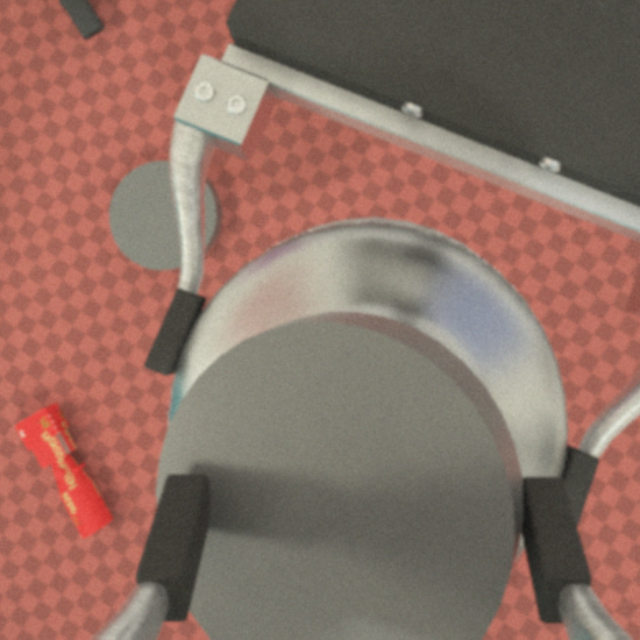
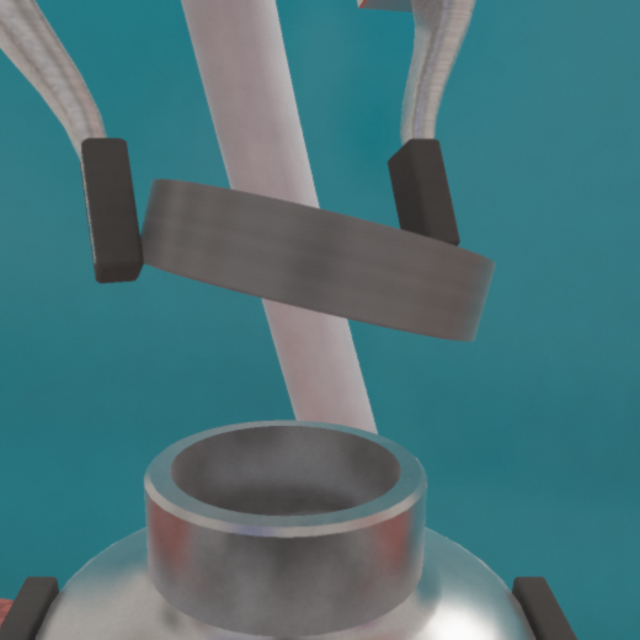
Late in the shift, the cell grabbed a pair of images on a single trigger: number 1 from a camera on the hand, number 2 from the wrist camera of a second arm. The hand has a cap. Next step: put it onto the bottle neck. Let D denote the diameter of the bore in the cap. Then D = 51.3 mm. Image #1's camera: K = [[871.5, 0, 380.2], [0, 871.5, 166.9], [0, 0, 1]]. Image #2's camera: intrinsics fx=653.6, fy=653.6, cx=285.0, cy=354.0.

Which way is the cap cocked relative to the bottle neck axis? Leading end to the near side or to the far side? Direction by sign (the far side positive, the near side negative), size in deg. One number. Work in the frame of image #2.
-5

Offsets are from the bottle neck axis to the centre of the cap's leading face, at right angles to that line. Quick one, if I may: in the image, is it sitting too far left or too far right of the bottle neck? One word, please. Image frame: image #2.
right

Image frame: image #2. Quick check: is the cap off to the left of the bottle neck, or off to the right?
It's off to the right.

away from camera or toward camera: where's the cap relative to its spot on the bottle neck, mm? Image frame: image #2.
toward camera, 6 mm

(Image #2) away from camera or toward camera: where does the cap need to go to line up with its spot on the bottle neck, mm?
away from camera, 6 mm
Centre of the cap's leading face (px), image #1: (349, 485)
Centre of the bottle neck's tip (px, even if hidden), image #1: (361, 465)
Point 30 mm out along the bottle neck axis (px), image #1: (354, 525)
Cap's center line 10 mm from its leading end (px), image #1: (329, 506)
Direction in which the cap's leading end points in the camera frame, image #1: [0.27, 0.03, 0.96]
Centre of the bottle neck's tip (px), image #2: (285, 463)
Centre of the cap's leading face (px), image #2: (304, 298)
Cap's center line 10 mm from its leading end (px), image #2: (319, 237)
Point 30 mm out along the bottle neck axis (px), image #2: (285, 300)
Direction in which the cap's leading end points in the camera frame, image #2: [-0.23, 0.96, 0.14]
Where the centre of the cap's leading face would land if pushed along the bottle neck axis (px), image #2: (303, 476)
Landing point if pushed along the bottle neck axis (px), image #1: (358, 430)
